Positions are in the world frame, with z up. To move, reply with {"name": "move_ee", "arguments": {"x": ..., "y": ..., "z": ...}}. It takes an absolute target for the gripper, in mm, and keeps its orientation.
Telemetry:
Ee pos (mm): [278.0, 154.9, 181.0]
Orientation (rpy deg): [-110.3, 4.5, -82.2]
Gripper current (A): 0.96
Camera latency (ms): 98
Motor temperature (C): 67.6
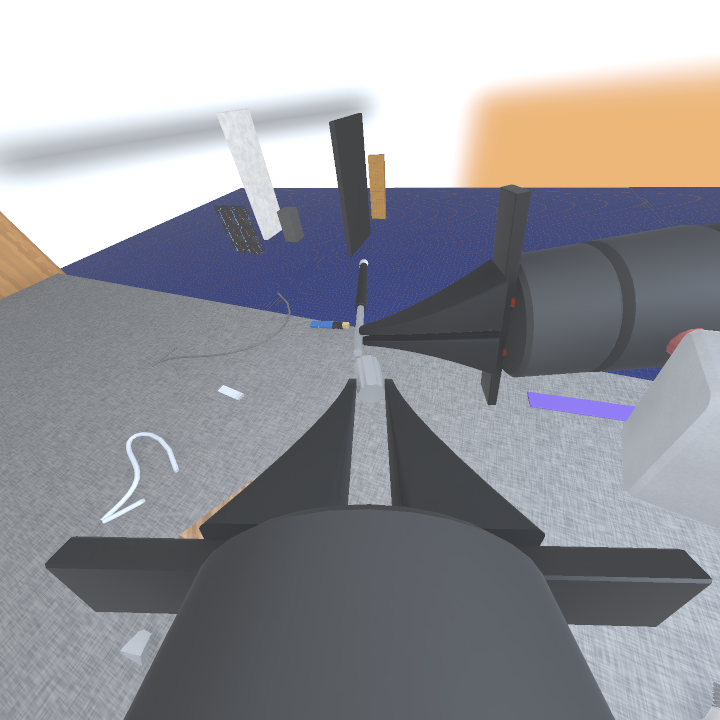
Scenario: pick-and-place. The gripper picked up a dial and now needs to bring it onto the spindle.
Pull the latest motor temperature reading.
67.6 C
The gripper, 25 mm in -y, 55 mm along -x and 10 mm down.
{"name": "move_ee", "arguments": {"x": 223.0, "y": 129.9, "z": 171.0}}
